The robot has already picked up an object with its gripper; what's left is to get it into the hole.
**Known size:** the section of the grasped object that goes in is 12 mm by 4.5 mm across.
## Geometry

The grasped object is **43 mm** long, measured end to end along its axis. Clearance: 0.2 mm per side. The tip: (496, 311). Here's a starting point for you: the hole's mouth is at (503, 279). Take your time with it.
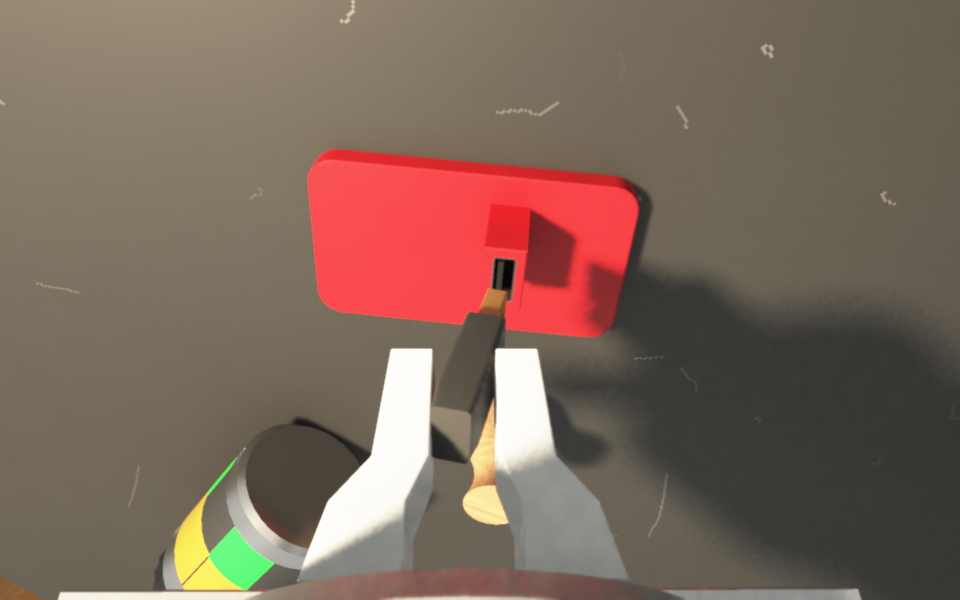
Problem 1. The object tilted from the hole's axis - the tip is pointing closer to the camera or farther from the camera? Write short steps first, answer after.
If it were straight, the object would be seen about 39° from end-on
It's seen about 33° from end-on
Its tail end leans 39 - 33 = 6° closer to the camera, so its tip points farther from the camera
So: farther
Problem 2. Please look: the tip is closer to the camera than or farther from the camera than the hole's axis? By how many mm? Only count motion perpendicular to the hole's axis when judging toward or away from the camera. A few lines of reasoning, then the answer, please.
Tip at (496, 311), hole at (503, 279)
Gap along the axis ≈ 15.6 mm
Pushed straight in, it lands at (500, 272)
Its miss has a component of 7.0 px closer to the camera
Scale that way ≈ 3.3 px/mm
Offset = 7.0 / 3.3 = 2.1 mm
So: closer, 2.1 mm
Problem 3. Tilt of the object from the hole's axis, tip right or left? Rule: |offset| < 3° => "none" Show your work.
Tip at (496, 311)
30 mm back along its center line: (466, 392)
If it were straight, that would be at (485, 407)
The difference has a component of 20.8 px left
At about 5.15 px/mm, that's 20.8 / 5.15 = 4.0 mm
Its tail end leans asin(4.0 / 30) = 8° that way, so its tip points right
So: right
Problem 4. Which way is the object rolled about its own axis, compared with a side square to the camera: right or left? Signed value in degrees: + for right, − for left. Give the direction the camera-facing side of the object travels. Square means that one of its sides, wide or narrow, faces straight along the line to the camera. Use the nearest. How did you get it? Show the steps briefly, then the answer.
Across its tip, its midline runs from (486, 310) to (505, 313)
Square to the camera, that would run from (486, 308) to (505, 315)
So it's rolled about 14° left
So: -14
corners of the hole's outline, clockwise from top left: (495, 258), (515, 260), (510, 300), (491, 298)
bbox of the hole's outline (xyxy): [491, 258, 515, 300]
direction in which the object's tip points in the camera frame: [0.21, -0.50, 0.84]
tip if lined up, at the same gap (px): (498, 319)
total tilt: 10°
